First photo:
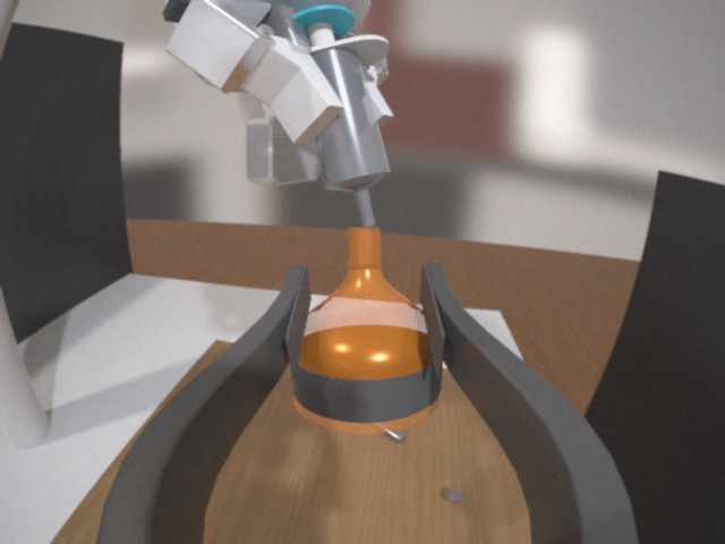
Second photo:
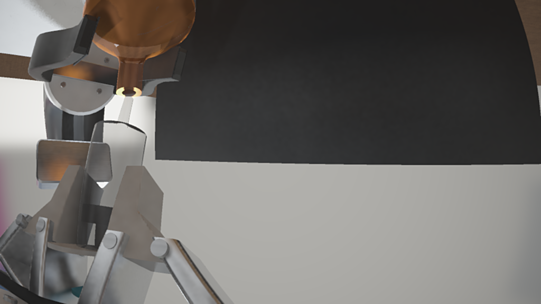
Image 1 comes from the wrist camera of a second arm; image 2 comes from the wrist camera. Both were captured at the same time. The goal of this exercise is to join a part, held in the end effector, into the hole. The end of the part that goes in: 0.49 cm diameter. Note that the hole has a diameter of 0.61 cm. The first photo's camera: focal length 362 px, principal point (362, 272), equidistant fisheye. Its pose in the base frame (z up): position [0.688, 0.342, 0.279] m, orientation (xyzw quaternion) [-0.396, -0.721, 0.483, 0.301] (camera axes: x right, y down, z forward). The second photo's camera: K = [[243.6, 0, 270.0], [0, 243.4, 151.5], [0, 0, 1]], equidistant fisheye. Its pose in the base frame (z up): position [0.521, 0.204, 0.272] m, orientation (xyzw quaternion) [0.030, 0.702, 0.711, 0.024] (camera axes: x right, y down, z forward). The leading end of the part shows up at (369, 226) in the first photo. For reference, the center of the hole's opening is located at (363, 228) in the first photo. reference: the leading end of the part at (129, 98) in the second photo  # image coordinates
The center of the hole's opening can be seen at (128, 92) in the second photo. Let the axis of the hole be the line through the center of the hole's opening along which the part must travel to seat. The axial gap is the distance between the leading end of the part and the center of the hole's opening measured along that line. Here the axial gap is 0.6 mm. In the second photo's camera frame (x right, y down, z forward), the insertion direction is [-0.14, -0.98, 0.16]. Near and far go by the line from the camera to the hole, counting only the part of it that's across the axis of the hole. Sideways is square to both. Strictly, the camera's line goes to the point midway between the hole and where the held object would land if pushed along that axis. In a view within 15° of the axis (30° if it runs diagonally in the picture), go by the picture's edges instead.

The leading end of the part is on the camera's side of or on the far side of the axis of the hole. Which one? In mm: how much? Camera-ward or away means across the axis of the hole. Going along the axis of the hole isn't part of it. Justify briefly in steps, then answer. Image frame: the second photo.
The second photo: tip at (129, 98), hole at (128, 92)
The first photo: tip at (369, 226), hole at (363, 228)
Let g be the gap along the axis, d the offset away from the second photo's camera, and s the offset to the right in the second photo
s ≈ 0.2 mm
In the second photo it looks 2.3 mm out along the axis: 0.9 g + 0.43 d = 2.3
In the first photo it looks 0.5 mm out along the axis: 1.0 g - 0.03 d + 0.01 s = 0.5
Solving: g = 0.6 mm, d = 4.1 mm
So: 4.1 mm to the far side
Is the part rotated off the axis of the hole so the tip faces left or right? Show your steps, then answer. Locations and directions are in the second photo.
Tip at (129, 98)
50 mm back along its center line: (107, 223)
If it were straight, that would be at (134, 223)
The difference has a component of 26.0 px left
At about 2.58 px/mm, that's 26.0 / 2.58 = 10.1 mm
Its tail end leans asin(10.1 / 50) = 12° that way, so its tip points right
So: Right
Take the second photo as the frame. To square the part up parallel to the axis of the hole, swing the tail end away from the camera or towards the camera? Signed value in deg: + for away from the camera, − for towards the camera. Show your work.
If it were straight, the part would be seen about 66° from end-on
It's seen about 61° from end-on
Its tail end leans 66 - 61 = 5° towards the camera, so its tip points away from the camera
So: 5
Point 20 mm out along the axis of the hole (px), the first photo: (362, 169)
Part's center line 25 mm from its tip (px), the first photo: (351, 153)
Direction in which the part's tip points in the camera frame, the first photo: [0.24, 0.96, 0.14]
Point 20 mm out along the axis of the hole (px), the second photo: (127, 141)
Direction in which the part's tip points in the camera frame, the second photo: [-0.02, -0.94, 0.34]
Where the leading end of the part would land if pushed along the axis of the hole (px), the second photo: (129, 97)
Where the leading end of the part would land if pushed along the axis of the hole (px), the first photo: (369, 228)
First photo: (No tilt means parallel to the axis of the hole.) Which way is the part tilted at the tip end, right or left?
Right
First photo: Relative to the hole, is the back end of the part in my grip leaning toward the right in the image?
No
